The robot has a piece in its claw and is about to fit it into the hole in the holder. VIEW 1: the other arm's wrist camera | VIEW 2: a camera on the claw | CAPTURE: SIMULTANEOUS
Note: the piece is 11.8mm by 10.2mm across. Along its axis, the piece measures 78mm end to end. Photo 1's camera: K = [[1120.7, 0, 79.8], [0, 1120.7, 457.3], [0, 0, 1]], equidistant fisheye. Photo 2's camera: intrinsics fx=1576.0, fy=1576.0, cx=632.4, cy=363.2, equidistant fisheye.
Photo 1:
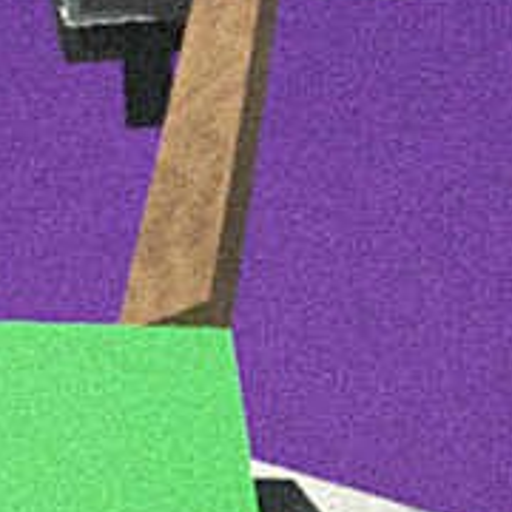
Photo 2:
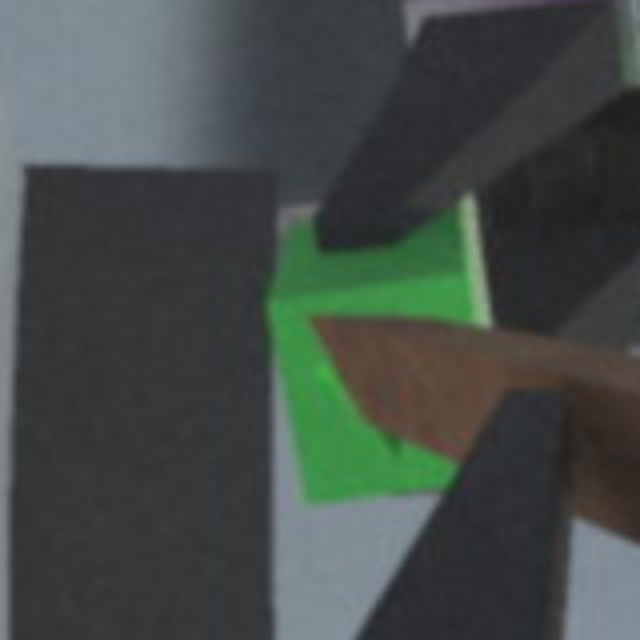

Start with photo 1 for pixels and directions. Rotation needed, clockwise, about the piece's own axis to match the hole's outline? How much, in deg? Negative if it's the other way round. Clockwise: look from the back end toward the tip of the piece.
-12
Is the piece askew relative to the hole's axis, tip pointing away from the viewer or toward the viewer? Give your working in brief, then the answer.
Tip at [182, 337]
50 mm back along its center line: [238, 28]
If it were straight, that would be at [160, 126]
The difference has a component of 105.4 px toward the viewer
At about 6.97 px/mm, that's 105.4 / 6.97 = 15.1 mm
Its back end leans asin(15.1 / 50) = 18° that way, so its tip points away from the viewer
Answer: away
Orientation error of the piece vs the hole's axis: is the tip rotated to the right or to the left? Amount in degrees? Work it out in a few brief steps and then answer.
Tip at [182, 337]
50 mm back along its center line: [238, 28]
If it were straight, that would be at [160, 126]
The difference has a component of 78.6 px to the right
At about 7.63 px/mm, that's 78.6 / 7.63 = 10.3 mm
Its back end leans asin(10.3 / 50) = 12° that way, so its tip points to the left
Answer: 12 deg left
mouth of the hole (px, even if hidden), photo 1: [85, 423]
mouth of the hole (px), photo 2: [384, 392]
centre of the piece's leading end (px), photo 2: [363, 350]
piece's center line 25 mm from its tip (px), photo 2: [443, 373]
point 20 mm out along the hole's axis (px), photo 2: [380, 464]
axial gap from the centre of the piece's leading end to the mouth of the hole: 13.9 mm
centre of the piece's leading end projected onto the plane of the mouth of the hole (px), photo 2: [368, 308]
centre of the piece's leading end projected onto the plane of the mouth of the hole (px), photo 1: [191, 428]
